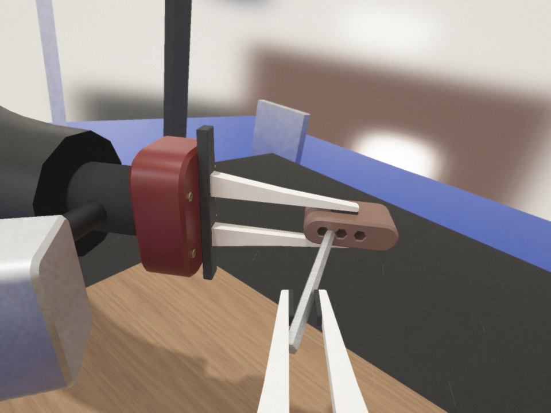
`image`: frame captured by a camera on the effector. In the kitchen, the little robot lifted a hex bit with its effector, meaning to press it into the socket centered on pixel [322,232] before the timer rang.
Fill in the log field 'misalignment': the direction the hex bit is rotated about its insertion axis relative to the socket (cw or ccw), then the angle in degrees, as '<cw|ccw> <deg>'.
ccw 13
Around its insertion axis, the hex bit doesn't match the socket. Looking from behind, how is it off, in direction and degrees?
Counter-clockwise by 13°
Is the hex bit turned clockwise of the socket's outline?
No.
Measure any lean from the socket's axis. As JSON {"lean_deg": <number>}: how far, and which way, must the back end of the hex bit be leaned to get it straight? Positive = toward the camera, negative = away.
{"lean_deg": -2}
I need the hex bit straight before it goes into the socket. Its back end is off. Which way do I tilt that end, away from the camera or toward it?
Away from the camera.
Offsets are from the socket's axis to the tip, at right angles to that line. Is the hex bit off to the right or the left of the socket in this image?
The right
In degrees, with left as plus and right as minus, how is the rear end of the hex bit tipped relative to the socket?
+11°
